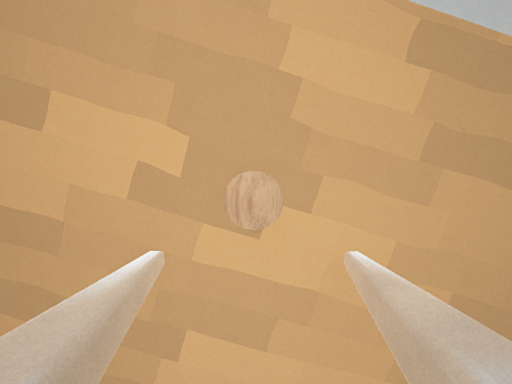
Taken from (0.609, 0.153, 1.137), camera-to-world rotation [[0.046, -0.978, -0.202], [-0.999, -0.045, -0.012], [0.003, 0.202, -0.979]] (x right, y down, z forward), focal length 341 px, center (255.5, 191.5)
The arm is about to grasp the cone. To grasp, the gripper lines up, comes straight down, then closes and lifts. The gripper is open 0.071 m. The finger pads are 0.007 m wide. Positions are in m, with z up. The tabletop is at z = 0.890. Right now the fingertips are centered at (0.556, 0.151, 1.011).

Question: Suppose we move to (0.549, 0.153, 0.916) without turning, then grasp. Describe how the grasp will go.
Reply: The fingers miss it, and close on air.

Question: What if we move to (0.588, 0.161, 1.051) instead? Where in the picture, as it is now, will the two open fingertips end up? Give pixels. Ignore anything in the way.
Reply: (81, 201) and (355, 203)

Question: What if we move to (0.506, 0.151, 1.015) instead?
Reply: (162, 375) and (334, 375)

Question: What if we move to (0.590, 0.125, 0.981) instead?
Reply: (235, 166) and (389, 167)
